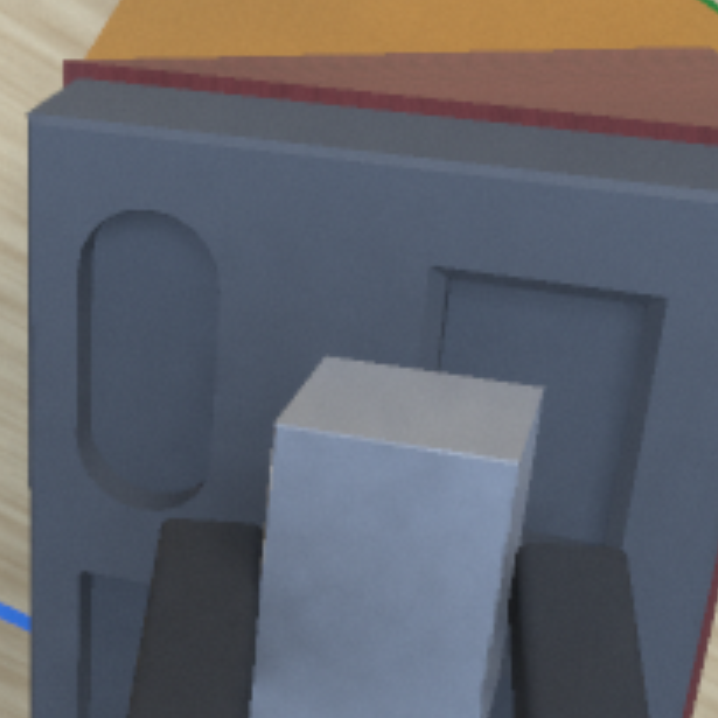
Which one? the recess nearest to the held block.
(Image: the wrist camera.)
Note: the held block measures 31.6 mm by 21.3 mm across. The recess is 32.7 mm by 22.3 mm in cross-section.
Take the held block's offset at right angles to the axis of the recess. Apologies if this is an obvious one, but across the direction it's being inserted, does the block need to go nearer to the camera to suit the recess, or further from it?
further

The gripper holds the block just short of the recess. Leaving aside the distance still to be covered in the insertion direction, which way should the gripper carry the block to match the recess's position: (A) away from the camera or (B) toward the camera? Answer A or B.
A

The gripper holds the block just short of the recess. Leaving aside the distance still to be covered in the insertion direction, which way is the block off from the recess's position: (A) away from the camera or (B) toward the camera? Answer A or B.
B

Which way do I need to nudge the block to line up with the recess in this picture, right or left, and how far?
Right, 7.5 mm

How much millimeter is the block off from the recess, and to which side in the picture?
7.5 mm to the left

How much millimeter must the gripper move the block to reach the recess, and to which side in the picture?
7.5 mm to the right

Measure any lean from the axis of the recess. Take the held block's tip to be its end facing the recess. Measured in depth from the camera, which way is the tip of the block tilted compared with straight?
Away from the camera

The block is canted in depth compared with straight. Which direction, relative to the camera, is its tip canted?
Away from the camera
